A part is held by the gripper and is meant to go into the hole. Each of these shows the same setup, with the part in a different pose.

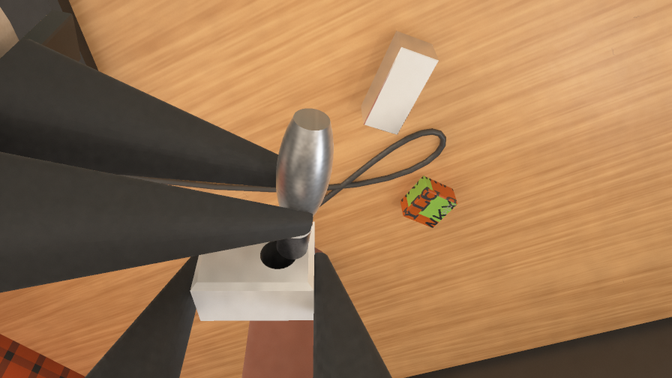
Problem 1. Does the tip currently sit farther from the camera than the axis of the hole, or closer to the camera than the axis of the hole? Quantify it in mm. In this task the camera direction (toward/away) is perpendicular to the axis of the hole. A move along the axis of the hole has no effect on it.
Farther, 1 mm
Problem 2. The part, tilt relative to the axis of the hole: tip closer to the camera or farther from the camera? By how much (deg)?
Farther, 1°
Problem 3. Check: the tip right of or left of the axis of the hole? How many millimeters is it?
Right, 4 mm
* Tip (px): (291, 247)
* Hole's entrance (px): (278, 254)
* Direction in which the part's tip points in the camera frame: [-0.17, 0.70, 0.70]
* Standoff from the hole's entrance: 1 mm

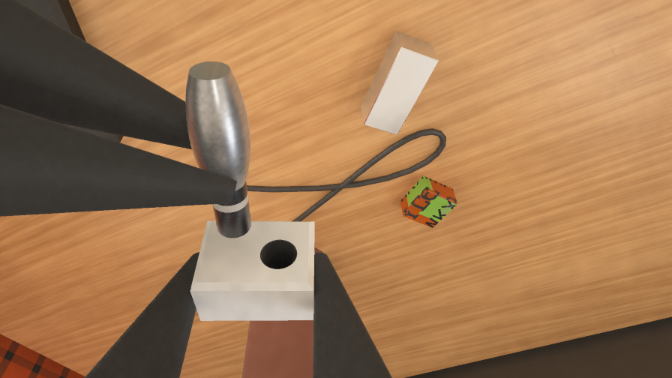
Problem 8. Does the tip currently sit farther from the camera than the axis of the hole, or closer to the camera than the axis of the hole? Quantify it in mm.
Farther, 3 mm
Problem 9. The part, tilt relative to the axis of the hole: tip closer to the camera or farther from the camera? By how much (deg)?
Closer, 2°
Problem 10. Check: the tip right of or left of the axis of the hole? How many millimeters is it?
Left, 10 mm
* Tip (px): (234, 226)
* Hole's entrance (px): (278, 254)
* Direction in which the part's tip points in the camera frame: [-0.05, 0.74, 0.67]
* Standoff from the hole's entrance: 10 mm

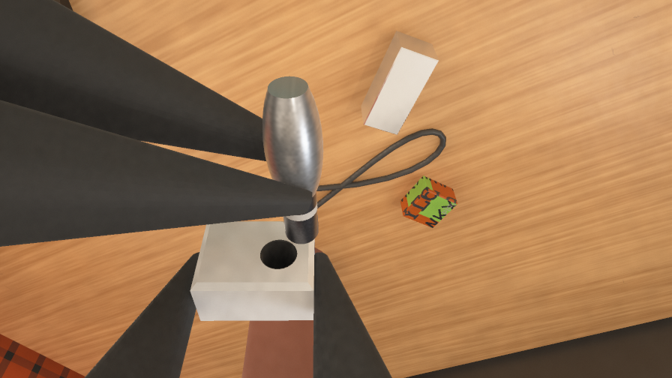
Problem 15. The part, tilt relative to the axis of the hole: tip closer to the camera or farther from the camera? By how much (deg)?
Farther, 1°
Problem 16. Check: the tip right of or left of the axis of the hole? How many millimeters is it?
Right, 6 mm
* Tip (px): (302, 231)
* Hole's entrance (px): (278, 254)
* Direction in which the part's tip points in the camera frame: [0.01, 0.70, 0.72]
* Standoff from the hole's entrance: 9 mm

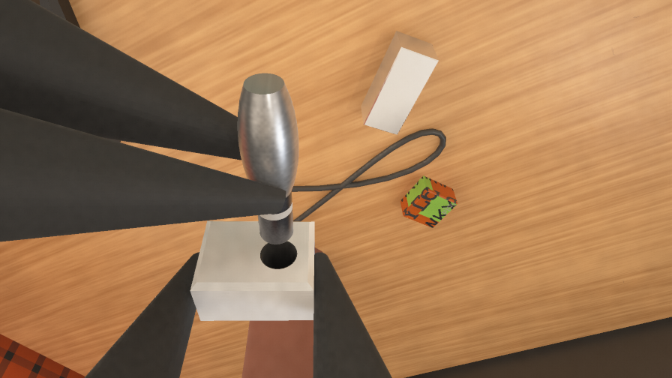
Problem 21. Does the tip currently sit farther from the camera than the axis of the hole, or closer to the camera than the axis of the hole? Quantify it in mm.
0 mm
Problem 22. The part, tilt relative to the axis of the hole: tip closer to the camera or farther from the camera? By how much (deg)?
0°
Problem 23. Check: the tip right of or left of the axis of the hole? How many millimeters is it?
0 mm
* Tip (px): (276, 232)
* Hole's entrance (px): (278, 254)
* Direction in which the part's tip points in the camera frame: [-0.04, 0.71, 0.70]
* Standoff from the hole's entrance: 9 mm

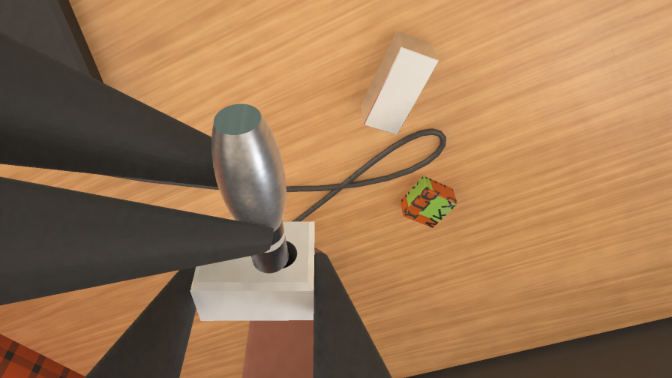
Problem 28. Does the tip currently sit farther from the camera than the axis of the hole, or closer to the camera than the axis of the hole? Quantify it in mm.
Closer, 9 mm
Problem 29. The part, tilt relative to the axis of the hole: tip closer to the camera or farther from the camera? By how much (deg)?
Farther, 5°
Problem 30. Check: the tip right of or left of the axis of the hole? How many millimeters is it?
Left, 2 mm
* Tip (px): (270, 258)
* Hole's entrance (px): (278, 254)
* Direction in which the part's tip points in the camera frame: [0.01, 0.64, 0.77]
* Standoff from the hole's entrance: 11 mm

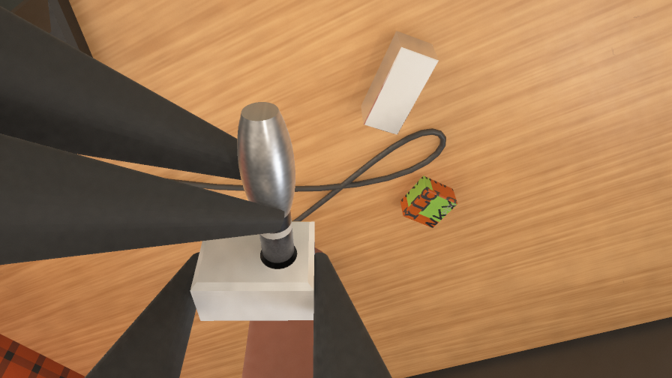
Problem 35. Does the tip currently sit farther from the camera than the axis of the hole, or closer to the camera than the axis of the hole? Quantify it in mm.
0 mm
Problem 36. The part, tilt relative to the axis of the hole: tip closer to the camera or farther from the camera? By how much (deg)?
Closer, 4°
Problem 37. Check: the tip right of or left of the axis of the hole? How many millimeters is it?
0 mm
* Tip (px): (278, 251)
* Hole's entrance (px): (278, 254)
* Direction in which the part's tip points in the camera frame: [0.00, 0.76, 0.65]
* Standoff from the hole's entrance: 1 mm

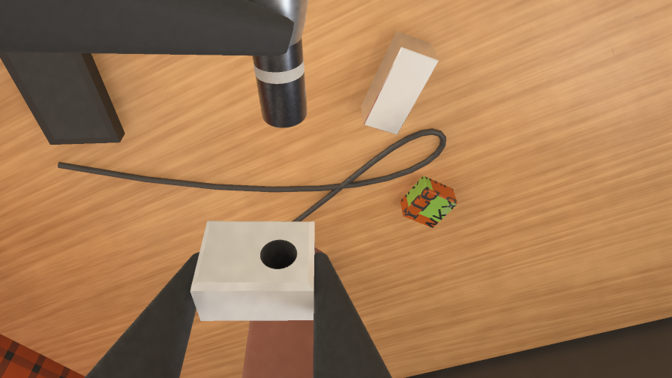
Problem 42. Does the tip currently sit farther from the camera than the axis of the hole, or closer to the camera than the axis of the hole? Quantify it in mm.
Closer, 4 mm
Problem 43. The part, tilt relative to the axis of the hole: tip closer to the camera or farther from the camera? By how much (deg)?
Closer, 1°
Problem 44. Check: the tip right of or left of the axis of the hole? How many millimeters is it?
Right, 3 mm
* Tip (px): (284, 115)
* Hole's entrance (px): (278, 254)
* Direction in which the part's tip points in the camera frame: [0.01, 0.71, 0.70]
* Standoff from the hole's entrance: 46 mm

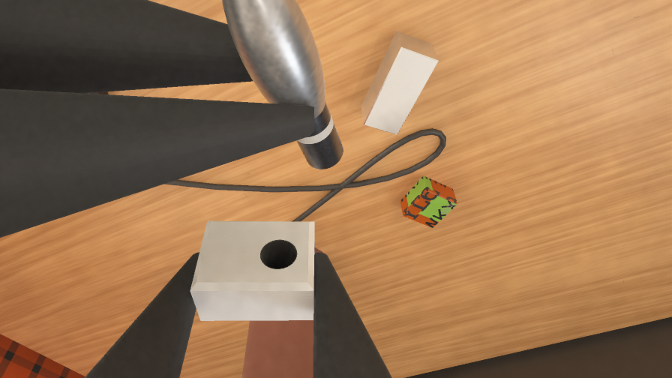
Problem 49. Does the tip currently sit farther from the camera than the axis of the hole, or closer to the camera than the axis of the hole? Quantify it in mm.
Farther, 1 mm
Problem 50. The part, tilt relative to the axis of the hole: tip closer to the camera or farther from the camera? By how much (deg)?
Farther, 11°
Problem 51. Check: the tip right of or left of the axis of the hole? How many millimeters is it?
Right, 12 mm
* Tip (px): (325, 154)
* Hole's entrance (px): (278, 254)
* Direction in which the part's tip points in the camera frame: [0.25, 0.53, 0.81]
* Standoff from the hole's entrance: 33 mm
